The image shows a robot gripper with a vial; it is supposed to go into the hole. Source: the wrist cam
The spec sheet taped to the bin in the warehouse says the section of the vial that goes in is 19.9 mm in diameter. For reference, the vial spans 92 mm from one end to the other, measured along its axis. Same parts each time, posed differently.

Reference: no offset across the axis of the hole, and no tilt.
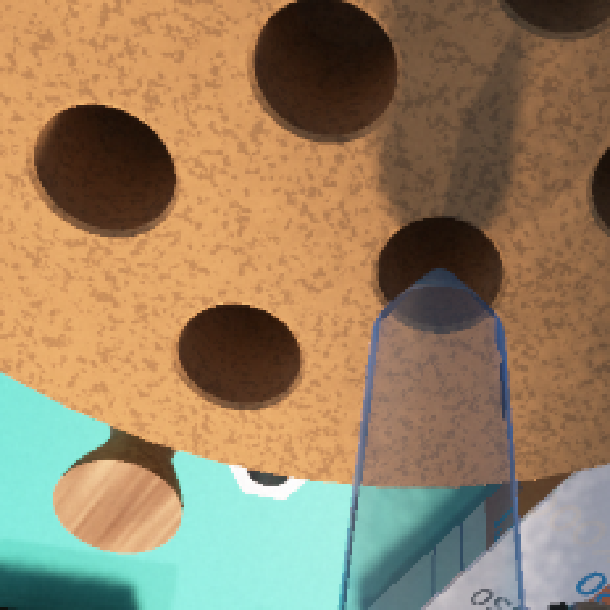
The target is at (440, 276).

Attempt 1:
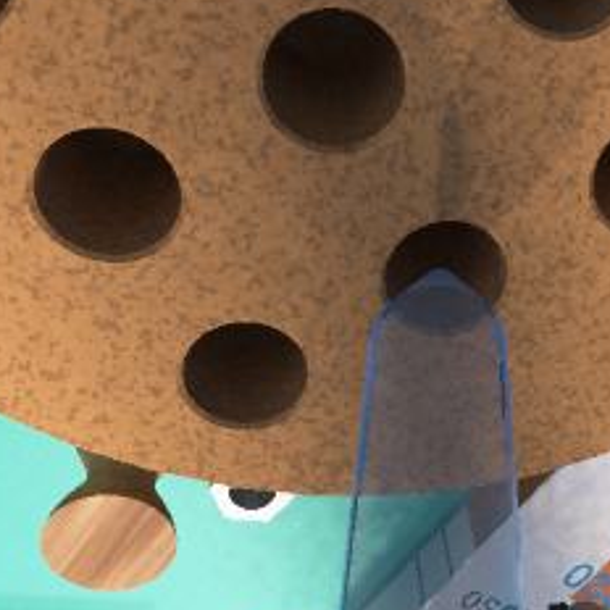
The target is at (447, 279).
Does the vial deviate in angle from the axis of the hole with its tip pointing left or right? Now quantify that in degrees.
right, 8 deg
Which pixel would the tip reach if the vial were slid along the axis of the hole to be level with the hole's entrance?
(437, 272)
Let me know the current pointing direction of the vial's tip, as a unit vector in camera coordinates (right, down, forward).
[-0.05, -0.56, 0.83]
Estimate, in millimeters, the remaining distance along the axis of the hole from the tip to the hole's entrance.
3 mm

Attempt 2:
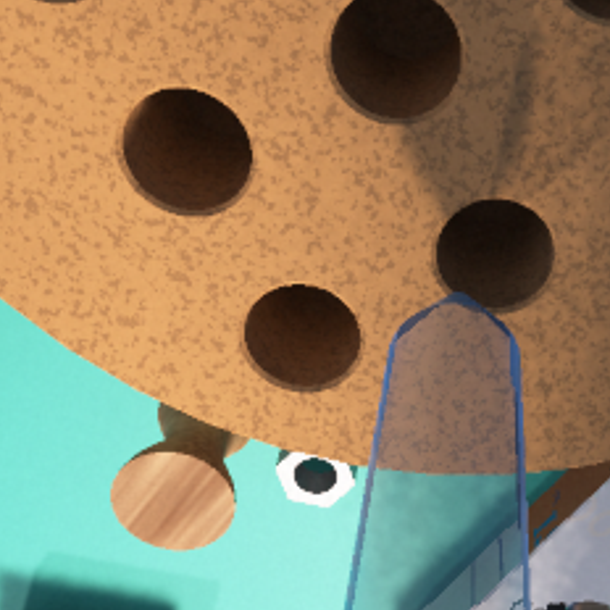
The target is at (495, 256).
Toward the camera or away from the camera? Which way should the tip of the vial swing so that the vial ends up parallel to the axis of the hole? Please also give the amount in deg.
away, 2 deg
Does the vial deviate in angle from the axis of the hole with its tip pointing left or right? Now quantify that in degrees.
right, 2 deg
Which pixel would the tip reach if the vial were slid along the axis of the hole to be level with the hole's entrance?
(458, 275)
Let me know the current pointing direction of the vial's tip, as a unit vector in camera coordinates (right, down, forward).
[-0.02, -0.50, 0.86]
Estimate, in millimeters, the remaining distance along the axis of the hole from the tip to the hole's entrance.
12 mm

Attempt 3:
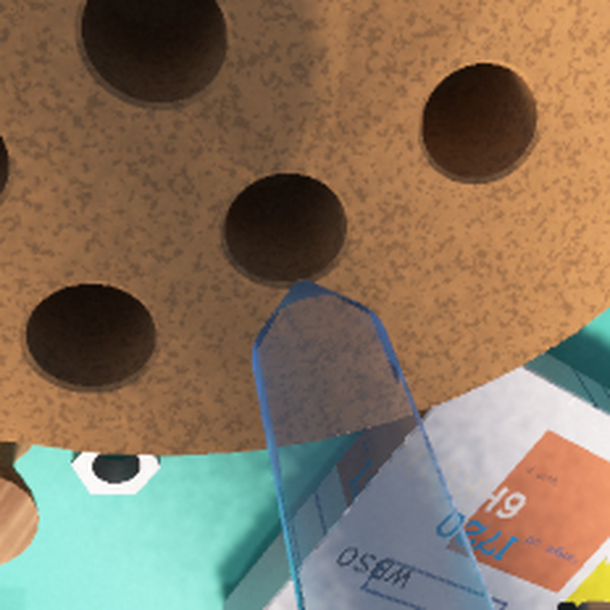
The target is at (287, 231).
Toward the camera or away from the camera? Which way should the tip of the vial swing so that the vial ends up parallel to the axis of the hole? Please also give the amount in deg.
0 deg
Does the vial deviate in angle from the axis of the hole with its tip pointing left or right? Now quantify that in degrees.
0 deg
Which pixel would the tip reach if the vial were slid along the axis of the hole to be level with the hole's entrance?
(290, 245)
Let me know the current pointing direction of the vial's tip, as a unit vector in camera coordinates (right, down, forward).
[-0.31, -0.53, 0.79]
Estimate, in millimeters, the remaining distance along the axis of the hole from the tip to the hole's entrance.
17 mm

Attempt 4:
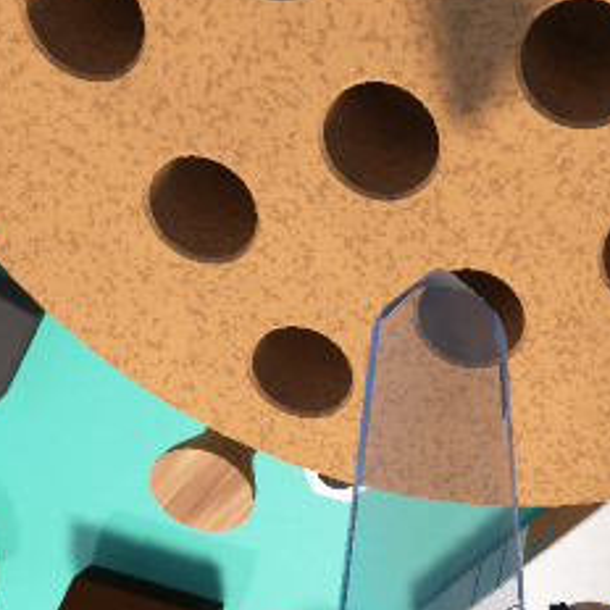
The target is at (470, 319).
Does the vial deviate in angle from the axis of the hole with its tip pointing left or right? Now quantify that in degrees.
left, 10 deg
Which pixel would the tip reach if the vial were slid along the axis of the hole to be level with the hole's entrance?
(462, 223)
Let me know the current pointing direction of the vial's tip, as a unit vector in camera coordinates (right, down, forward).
[-0.05, -0.56, 0.83]
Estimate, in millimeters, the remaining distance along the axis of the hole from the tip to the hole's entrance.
22 mm

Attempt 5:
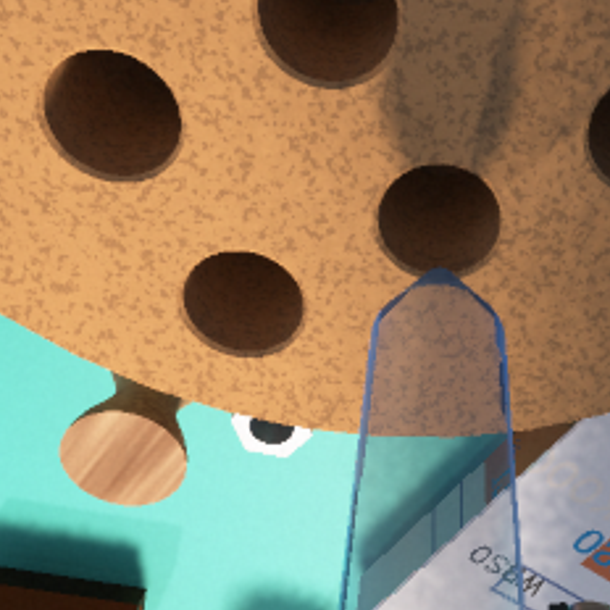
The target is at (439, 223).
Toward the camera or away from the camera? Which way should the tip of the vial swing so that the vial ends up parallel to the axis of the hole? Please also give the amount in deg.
0 deg
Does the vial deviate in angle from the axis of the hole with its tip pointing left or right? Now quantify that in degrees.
0 deg
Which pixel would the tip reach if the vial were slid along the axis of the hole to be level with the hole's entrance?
(440, 250)
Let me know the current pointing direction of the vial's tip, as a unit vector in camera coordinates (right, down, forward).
[-0.05, -0.56, 0.83]
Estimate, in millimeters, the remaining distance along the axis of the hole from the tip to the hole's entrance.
10 mm

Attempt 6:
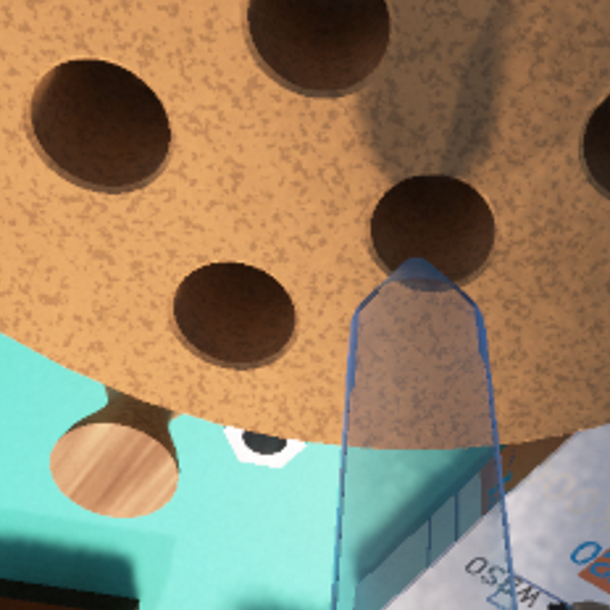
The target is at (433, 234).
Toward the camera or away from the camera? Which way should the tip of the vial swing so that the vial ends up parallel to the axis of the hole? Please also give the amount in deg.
away, 2 deg
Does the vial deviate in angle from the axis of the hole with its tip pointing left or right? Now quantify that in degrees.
left, 3 deg
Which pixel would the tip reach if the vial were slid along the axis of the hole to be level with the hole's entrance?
(417, 248)
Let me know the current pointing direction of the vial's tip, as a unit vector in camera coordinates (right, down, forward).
[-0.09, -0.58, 0.81]
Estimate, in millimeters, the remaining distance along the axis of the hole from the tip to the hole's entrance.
7 mm

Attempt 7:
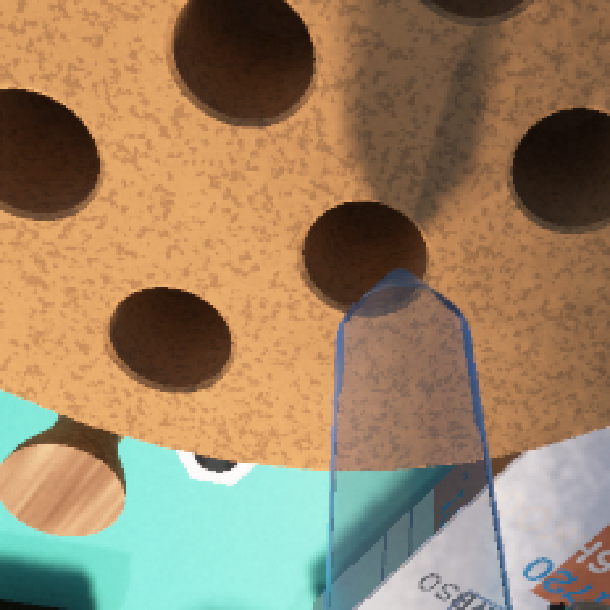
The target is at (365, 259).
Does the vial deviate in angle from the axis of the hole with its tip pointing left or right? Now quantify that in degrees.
left, 4 deg
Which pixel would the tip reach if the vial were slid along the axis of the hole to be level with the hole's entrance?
(402, 262)
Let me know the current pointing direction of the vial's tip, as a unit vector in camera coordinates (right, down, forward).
[-0.12, -0.56, 0.82]
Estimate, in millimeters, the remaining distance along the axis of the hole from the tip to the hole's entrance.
6 mm
